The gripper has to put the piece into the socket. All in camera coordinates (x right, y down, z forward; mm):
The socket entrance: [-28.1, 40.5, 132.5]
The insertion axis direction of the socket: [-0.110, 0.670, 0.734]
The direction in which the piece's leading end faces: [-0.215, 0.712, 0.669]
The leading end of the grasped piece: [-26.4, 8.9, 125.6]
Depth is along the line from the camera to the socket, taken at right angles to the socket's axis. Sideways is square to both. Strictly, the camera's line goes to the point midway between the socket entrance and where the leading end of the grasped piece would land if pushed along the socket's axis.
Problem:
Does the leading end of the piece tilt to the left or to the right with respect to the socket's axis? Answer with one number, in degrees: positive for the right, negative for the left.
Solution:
-7
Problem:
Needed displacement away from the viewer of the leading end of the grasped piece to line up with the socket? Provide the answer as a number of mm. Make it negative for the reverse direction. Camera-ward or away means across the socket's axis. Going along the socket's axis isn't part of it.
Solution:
-18.5
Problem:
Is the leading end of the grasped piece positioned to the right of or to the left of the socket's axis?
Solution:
Right
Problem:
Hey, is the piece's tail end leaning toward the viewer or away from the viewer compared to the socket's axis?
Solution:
Away
